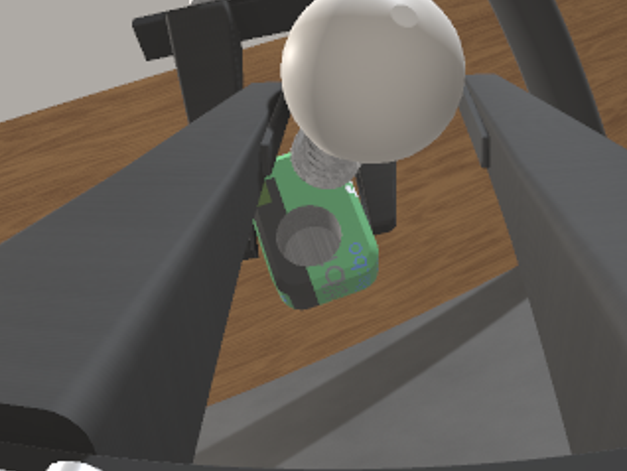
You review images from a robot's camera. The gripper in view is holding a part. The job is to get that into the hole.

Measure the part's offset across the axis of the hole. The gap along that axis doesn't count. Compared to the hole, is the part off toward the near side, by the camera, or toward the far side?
Toward the far side, 7.5 mm.
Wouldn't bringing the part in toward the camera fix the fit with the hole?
Yes
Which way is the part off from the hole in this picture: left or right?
right
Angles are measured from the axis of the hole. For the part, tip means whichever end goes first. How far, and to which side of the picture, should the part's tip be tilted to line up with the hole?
19° to the right
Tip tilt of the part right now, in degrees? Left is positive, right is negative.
+19°
